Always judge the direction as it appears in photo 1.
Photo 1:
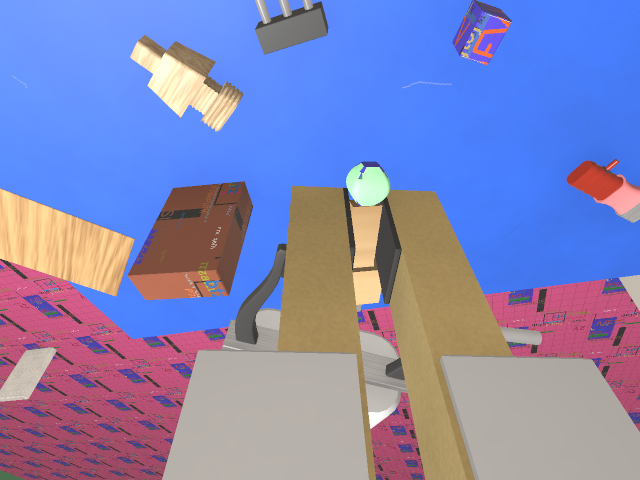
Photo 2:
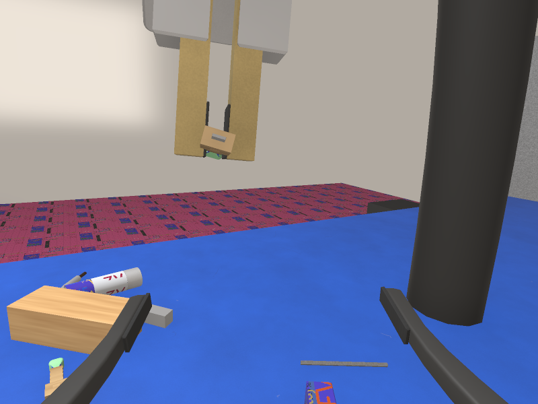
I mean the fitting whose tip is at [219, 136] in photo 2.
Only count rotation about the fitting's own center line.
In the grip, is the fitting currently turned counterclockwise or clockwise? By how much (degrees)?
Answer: 11° counterclockwise
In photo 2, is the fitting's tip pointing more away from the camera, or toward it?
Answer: Toward
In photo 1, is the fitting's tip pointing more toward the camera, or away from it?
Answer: Away
